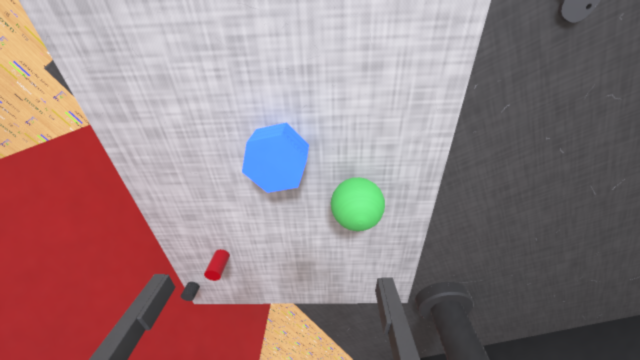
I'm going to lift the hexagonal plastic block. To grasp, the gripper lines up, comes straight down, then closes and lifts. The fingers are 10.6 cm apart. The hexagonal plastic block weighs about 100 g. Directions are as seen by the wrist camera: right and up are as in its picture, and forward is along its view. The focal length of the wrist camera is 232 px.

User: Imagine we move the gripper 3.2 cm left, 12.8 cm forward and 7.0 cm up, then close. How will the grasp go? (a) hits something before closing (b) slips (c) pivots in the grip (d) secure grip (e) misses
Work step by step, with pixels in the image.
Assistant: Open fingertips: [219, 163] and [317, 164]
Their height above the table: 2.1 cm
Way in: clear.
The fingers overlap it by 1.6 cm from their tips.
Width at the pads: 6.3 cm
Once gripped, the pads press on it about 10° from head-on.
Weight: about 100 g
Center of mass: [276, 157], 0.6 cm horizontally from the middle of where it's gripped
The pads can hold that.
Answer: d
